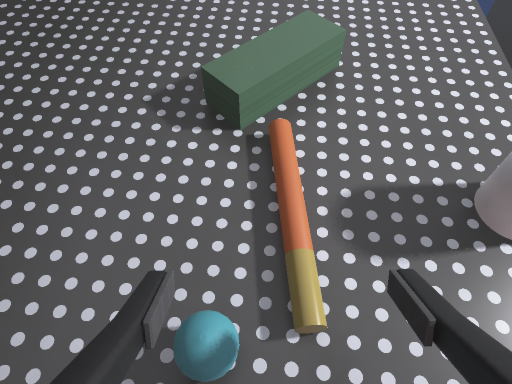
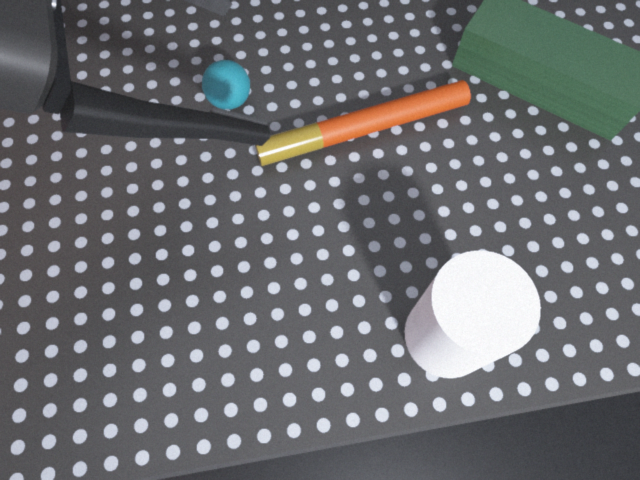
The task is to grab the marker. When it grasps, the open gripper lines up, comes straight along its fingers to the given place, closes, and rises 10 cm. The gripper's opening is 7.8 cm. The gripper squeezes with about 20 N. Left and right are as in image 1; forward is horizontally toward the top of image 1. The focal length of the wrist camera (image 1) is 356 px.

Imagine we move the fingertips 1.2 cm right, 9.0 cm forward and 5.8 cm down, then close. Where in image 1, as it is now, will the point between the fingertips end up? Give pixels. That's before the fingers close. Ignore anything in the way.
(288, 178)

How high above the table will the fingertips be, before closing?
0.8 cm

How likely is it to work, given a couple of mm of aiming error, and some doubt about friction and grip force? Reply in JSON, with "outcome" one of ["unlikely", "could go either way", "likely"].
{"outcome": "likely"}
